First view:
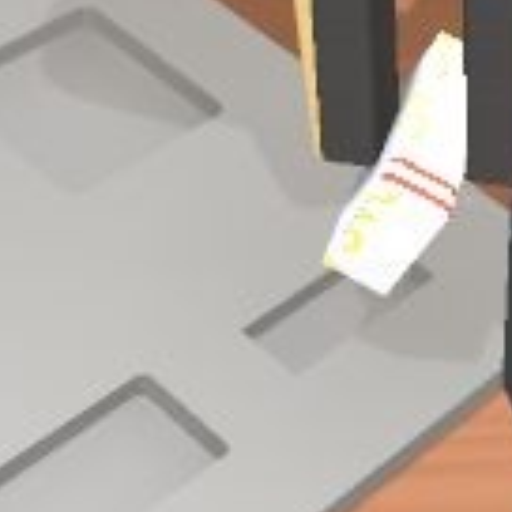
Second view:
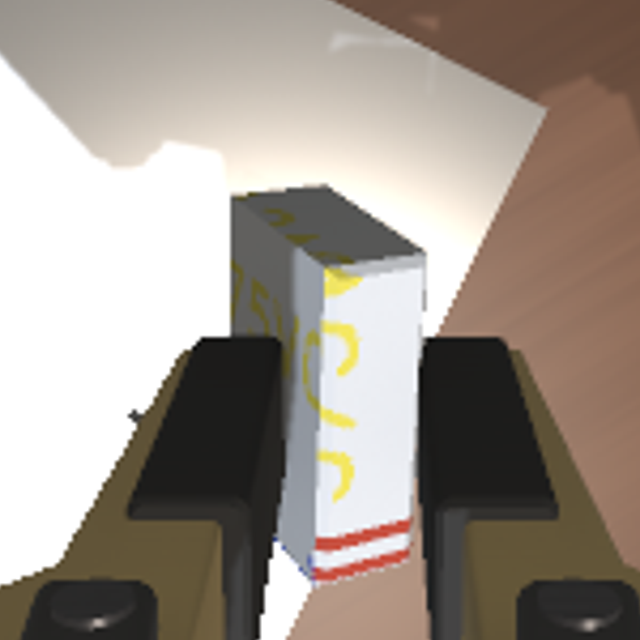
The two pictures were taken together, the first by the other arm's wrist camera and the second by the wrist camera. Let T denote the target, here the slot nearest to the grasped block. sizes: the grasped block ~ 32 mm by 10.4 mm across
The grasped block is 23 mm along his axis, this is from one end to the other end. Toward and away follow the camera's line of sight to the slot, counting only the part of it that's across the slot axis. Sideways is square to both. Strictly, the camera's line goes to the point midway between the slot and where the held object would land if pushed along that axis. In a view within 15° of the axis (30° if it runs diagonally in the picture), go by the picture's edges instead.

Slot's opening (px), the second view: (230,313)
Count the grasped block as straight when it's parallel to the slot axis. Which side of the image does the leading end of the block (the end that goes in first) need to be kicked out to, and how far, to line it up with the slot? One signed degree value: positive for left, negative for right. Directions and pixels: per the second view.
-11°
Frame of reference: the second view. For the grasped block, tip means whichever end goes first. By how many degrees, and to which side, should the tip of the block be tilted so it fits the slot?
11° to the right
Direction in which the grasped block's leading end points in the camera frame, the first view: [-0.32, 0.60, 0.74]
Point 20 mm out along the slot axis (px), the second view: (253,366)
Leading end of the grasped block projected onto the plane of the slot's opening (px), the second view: (246,284)
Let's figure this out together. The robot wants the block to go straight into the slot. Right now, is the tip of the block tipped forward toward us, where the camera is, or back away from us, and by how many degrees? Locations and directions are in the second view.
Forward toward us, 13 degrees.
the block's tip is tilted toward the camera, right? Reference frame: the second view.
yes
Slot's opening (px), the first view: (340,302)
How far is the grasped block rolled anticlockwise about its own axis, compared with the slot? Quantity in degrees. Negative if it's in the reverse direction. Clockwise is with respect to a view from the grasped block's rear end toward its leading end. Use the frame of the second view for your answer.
27
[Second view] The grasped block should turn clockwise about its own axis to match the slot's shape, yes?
Yes
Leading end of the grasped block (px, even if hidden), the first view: (381,203)
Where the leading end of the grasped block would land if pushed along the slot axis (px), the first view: (358,291)
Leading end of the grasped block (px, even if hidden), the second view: (271,331)
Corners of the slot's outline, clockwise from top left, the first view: (240,330), (381,234), (435,276), (295,376)
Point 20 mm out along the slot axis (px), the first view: (363,211)
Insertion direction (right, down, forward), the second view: [-0.23, -0.21, 0.95]
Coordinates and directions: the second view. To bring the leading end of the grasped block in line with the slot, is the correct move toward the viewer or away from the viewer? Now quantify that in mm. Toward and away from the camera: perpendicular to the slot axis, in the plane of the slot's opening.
Away, 2.4 mm
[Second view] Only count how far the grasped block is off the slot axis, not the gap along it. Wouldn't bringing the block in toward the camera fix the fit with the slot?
No
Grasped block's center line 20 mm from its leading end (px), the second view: (359,413)
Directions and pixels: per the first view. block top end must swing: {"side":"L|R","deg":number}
{"side":"L","deg":15}
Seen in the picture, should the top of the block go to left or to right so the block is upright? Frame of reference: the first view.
left
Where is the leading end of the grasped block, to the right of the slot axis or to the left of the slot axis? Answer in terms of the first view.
Right
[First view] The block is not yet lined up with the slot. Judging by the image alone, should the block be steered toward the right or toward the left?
Toward the left
